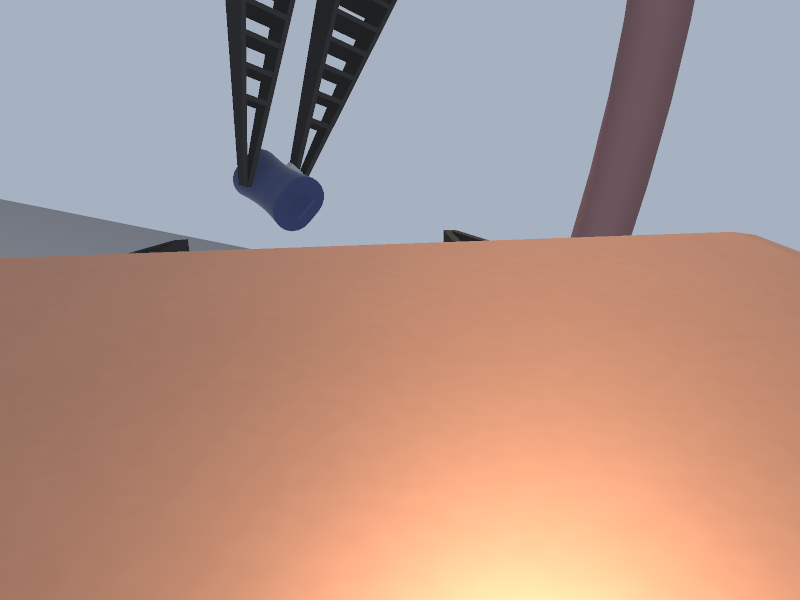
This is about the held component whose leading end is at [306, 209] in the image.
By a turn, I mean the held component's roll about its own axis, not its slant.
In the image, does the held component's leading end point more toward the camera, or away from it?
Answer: toward
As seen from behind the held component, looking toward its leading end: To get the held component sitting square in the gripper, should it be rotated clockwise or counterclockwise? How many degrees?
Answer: clockwise, 22.9°
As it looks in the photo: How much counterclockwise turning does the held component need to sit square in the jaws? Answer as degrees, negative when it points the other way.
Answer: 22.9
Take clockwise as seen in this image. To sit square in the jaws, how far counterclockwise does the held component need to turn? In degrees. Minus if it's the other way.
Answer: 22.9
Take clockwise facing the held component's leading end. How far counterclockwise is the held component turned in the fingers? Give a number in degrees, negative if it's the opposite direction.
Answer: -22.9
